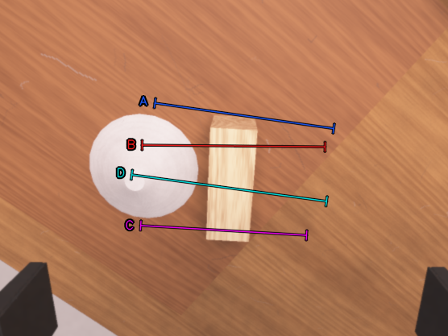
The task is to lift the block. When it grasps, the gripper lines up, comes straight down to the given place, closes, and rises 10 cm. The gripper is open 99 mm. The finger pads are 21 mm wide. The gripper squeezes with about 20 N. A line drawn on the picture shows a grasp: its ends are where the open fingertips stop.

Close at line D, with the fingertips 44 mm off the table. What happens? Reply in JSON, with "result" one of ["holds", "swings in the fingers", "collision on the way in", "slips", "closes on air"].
{"result": "closes on air"}
